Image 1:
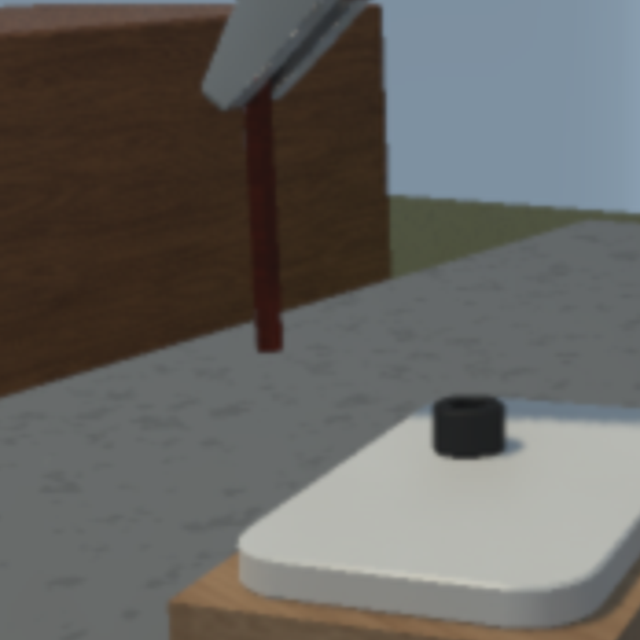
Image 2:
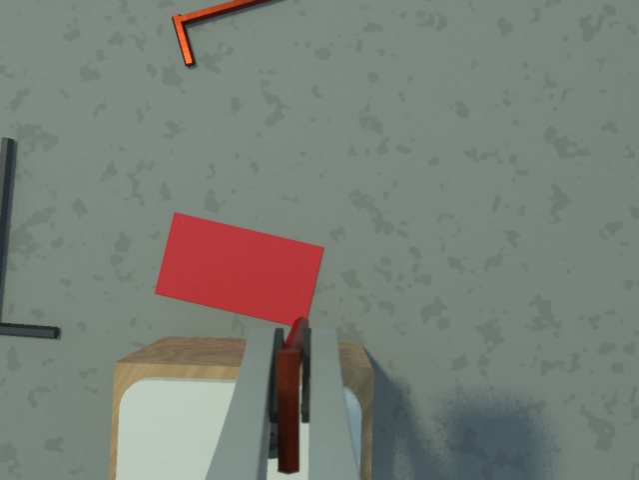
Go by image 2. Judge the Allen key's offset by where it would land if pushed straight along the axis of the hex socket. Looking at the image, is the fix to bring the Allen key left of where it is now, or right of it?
The fix is to bring it left.
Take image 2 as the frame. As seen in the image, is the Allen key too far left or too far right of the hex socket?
Too far right
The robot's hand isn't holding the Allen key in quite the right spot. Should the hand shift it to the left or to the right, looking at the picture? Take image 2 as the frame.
It should shift it to the left.
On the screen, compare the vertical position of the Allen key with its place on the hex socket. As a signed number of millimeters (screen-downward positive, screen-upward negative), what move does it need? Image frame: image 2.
+33.7 mm
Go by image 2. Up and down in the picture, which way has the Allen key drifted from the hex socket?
Up
